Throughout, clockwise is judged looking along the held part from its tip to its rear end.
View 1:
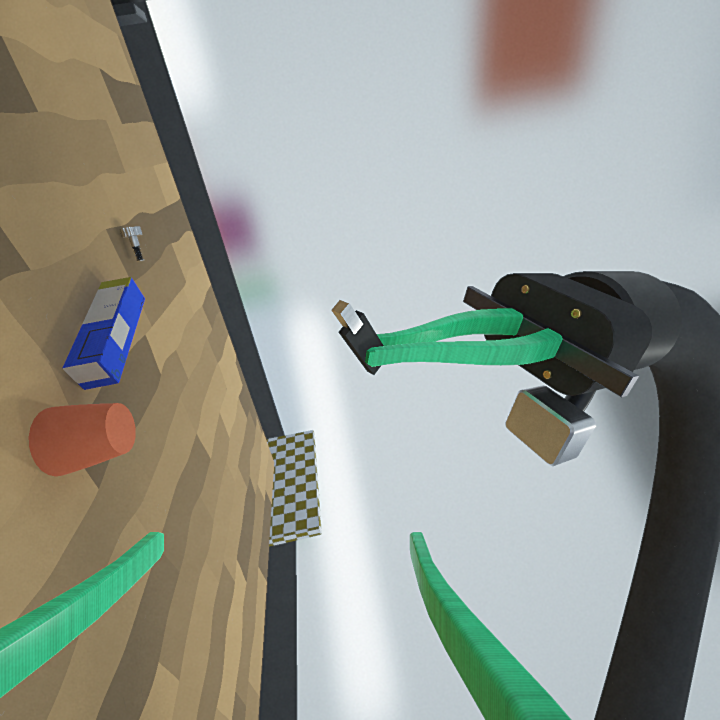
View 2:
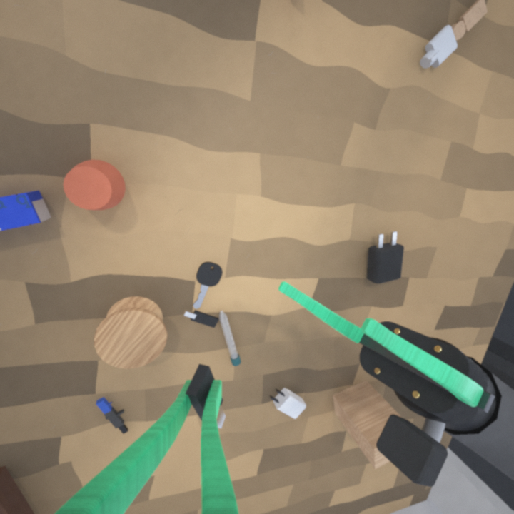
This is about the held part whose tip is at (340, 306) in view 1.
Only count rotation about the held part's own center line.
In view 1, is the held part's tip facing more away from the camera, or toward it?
Toward
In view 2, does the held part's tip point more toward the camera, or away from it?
Away
